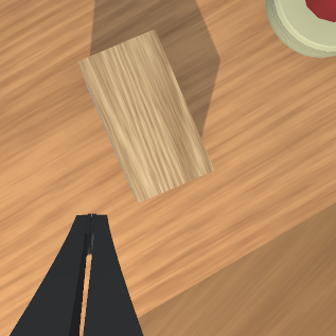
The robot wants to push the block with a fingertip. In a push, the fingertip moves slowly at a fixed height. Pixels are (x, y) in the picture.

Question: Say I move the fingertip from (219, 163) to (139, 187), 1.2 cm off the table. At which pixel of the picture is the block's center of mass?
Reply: (143, 123)

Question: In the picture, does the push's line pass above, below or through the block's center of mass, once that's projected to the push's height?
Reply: Below it

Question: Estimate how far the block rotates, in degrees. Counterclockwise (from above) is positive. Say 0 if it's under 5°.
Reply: -39
